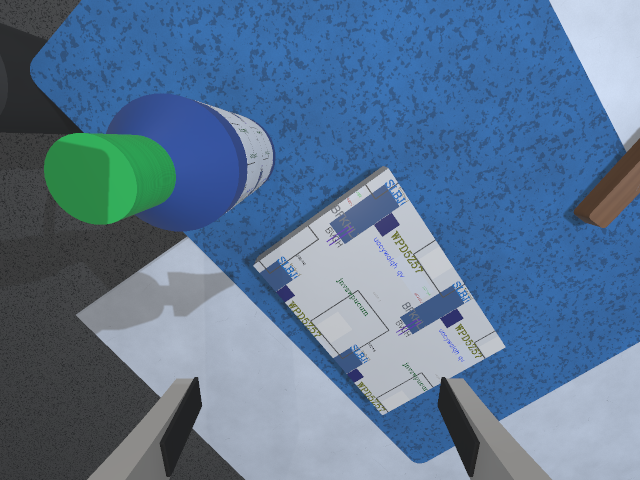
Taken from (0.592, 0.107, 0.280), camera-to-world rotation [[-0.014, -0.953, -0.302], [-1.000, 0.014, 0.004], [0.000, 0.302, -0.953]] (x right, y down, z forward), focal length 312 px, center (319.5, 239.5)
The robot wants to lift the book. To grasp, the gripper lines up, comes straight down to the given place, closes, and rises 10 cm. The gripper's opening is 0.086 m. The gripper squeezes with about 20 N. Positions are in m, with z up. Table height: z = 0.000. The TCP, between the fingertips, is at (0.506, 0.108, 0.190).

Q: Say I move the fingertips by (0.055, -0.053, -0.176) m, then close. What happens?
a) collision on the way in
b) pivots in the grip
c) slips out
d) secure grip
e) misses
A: c
